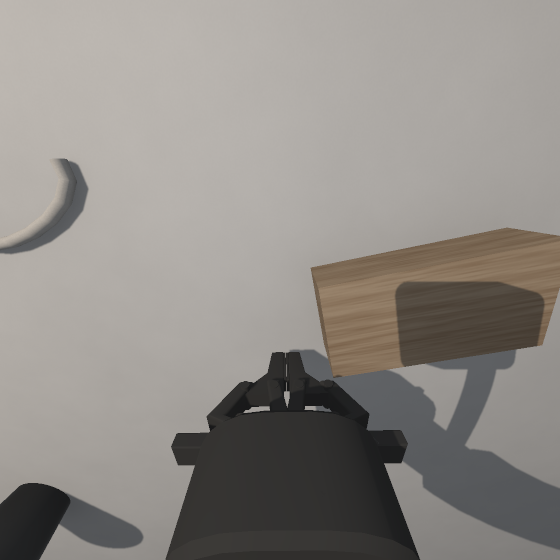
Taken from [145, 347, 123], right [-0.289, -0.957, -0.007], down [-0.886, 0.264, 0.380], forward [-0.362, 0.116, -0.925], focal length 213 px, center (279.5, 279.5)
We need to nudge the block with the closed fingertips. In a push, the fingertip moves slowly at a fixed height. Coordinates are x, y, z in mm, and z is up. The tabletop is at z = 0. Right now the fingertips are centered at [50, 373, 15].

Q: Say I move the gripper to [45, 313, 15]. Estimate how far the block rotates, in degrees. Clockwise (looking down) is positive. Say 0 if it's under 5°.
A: -18
